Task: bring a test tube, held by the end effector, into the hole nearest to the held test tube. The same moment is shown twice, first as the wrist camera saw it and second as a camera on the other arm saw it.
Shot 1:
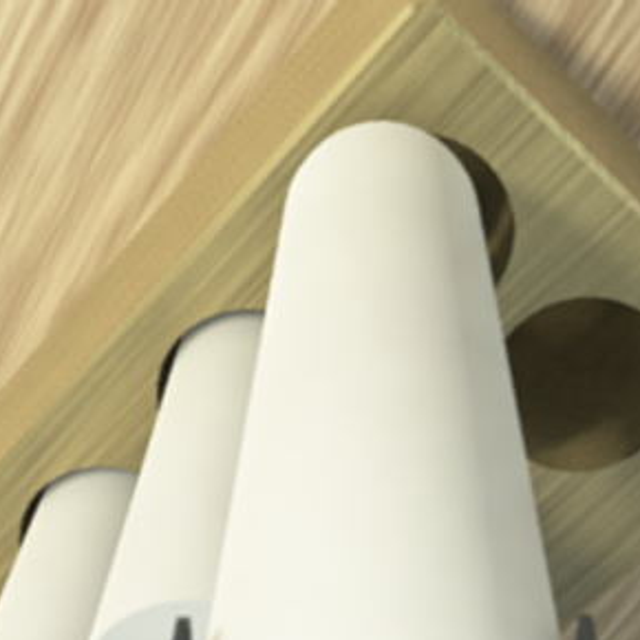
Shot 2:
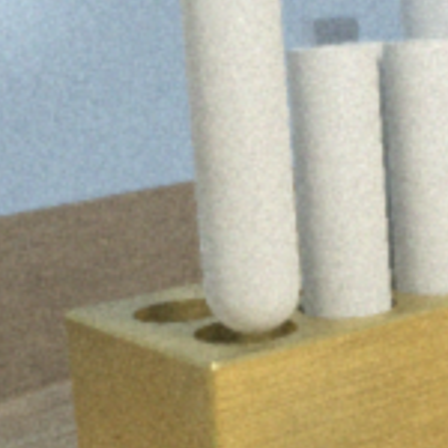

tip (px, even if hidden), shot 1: (382, 193)
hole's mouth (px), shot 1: (413, 234)
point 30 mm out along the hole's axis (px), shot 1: (418, 328)
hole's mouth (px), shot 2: (245, 330)
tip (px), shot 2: (255, 331)
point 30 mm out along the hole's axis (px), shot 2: (235, 204)
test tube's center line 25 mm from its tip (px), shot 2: (247, 224)
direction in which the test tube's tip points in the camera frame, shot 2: [0.06, 0.99, 0.15]
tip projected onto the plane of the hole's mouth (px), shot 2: (256, 336)
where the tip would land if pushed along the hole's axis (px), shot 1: (382, 190)
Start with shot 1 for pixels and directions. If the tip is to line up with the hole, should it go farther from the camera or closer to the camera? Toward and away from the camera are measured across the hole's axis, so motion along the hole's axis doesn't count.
farther
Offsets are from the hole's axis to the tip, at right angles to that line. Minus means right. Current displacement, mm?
3.6 mm
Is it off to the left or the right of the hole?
left
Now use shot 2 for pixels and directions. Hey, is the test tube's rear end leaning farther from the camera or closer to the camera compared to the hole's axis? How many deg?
0°
